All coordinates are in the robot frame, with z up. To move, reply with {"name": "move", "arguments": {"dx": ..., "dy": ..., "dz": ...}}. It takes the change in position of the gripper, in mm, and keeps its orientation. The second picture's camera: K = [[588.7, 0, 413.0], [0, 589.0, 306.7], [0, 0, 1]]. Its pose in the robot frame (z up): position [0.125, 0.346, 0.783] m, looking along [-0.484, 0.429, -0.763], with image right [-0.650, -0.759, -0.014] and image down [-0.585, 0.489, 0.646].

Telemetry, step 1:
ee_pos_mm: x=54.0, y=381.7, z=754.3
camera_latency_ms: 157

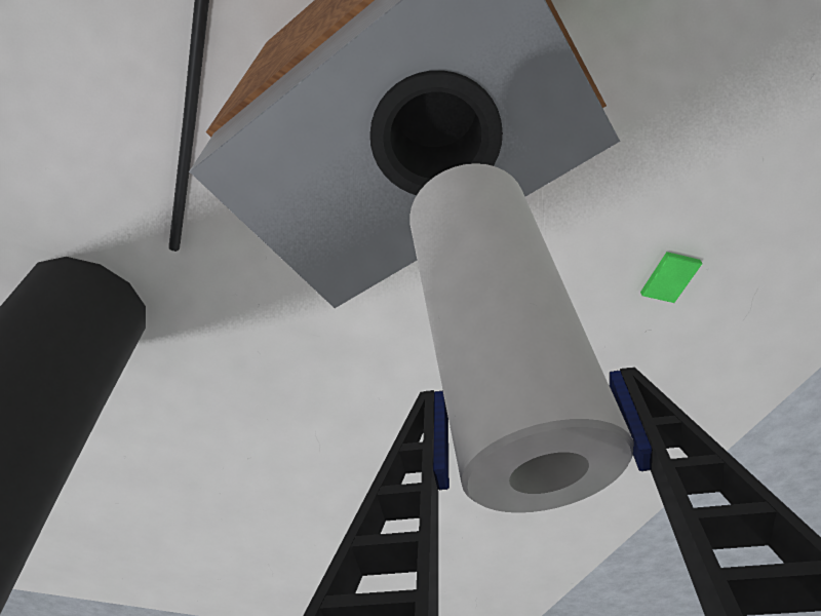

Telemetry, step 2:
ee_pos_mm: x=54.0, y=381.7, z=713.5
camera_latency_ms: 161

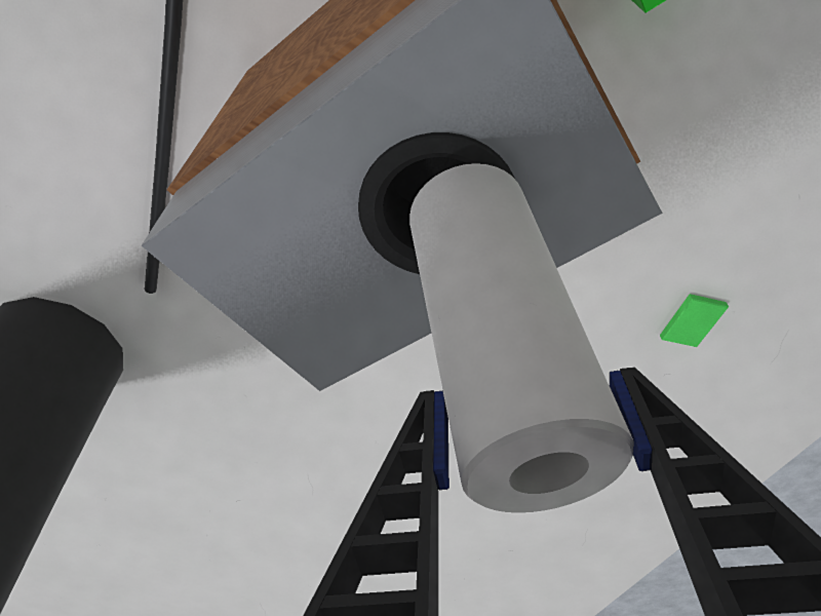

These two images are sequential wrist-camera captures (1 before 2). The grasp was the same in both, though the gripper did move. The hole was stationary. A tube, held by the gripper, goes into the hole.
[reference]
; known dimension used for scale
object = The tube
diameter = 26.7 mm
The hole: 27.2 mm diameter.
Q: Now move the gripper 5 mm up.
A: {"name": "move", "arguments": {"dx": 0.0, "dy": 0.0, "dz": 5.0}}
